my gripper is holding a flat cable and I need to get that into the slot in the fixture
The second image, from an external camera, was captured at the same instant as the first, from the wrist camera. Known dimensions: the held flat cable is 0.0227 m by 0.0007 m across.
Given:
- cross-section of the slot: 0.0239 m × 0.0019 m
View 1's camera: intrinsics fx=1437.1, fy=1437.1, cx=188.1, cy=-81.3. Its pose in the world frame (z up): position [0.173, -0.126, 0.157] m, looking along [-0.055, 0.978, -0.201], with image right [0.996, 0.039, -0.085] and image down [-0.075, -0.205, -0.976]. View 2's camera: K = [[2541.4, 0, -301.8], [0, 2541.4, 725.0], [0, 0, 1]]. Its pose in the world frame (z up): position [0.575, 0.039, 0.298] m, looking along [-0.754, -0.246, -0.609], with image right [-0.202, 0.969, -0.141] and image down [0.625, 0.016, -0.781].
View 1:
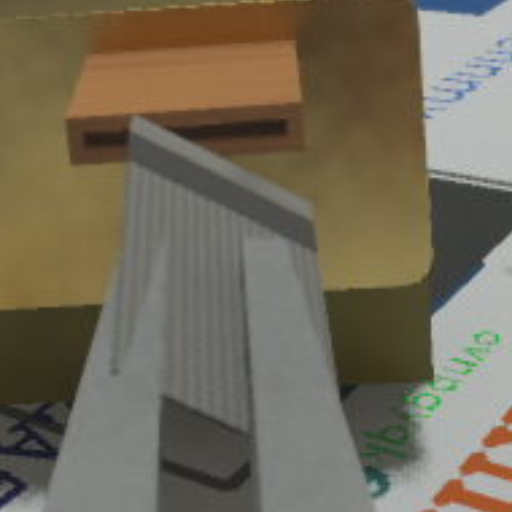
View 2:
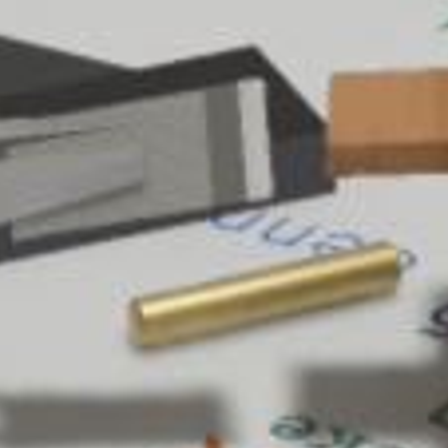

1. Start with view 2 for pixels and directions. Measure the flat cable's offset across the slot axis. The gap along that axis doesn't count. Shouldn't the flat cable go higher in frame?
Yes

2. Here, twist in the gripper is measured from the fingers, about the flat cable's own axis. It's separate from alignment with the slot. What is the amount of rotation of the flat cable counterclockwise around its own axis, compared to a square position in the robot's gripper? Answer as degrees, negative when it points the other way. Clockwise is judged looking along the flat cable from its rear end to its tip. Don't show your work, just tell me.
-29.3

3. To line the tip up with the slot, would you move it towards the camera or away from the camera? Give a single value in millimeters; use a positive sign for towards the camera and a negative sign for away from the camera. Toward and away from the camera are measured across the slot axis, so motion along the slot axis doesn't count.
-4.1

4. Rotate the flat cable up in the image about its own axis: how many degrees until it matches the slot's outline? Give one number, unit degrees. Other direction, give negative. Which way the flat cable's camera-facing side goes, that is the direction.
34.4

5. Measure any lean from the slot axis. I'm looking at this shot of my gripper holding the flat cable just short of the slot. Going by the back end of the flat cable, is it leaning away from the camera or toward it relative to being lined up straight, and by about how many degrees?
Away from the camera, 2.0°

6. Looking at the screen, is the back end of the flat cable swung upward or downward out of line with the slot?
downward

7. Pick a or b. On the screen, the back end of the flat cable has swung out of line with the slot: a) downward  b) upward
a
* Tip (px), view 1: [221, 161]
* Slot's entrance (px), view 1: [185, 134]
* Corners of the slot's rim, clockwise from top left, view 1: [84, 133], [285, 119], [286, 135], [85, 148]
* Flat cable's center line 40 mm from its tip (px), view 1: [231, 392]
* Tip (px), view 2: [267, 137]
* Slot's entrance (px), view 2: [327, 124]
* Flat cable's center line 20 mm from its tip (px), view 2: [150, 158]
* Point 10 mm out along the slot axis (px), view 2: [267, 126]
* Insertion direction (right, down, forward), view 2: [0.97, 0.02, -0.25]
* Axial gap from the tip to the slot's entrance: 9.9 mm
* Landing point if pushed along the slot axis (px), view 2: [326, 135]
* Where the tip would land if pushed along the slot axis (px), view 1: [222, 130]

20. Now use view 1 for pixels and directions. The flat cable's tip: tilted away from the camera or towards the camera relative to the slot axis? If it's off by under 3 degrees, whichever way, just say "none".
Towards

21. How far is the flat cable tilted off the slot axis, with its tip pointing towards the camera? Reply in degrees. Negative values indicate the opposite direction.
7.5

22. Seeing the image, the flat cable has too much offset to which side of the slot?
The right

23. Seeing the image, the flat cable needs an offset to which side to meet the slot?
The left
